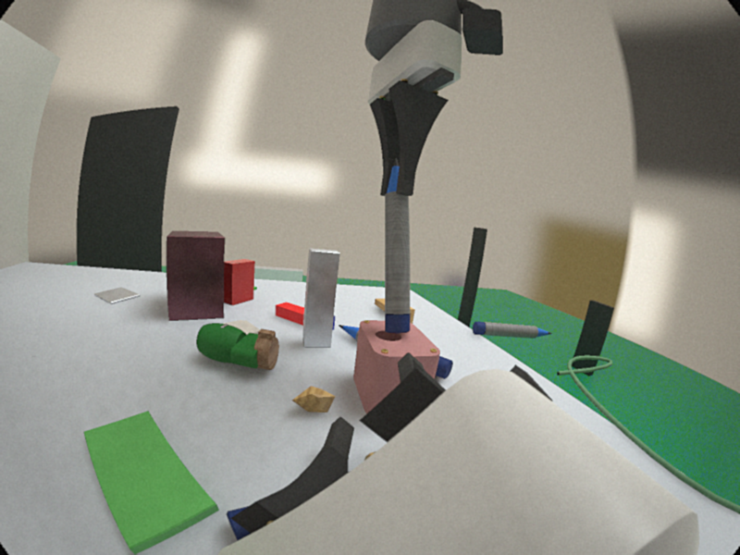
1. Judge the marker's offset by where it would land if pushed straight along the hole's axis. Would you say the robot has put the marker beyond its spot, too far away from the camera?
Yes

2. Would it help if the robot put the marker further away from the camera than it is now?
No

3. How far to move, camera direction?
2.7 mm toward the camera.

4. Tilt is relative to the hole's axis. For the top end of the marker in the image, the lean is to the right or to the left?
left

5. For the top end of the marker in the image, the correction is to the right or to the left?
right

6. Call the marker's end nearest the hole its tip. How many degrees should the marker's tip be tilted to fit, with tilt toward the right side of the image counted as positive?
-9°

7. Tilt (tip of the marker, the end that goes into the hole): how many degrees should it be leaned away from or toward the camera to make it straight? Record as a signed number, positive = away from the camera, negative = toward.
15°

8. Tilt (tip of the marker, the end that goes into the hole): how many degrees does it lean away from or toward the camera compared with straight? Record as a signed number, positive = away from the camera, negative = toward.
-15°

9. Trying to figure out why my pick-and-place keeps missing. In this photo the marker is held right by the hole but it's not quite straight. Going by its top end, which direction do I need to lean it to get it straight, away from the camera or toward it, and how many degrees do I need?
Toward the camera, 15°

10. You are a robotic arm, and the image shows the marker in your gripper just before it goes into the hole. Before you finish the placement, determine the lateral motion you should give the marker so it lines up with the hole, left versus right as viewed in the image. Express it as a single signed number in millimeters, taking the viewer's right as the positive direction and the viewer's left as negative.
-5.1 mm
